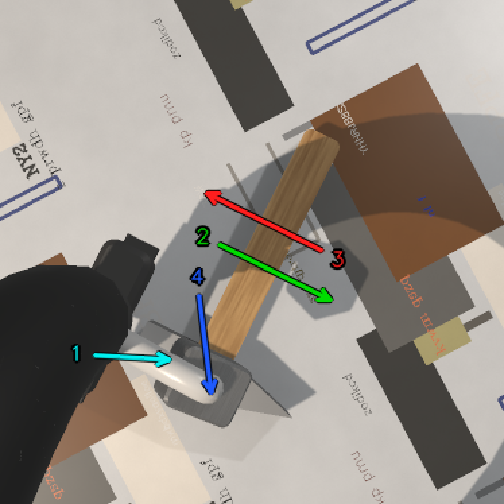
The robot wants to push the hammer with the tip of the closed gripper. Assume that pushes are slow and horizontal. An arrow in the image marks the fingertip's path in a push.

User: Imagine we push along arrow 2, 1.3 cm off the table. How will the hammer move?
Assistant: It slides, and turns clockwise by about 45° (seen from above).
